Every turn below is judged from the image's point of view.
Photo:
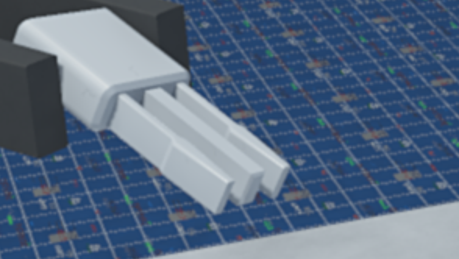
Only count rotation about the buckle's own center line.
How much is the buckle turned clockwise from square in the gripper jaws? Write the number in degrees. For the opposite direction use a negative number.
13
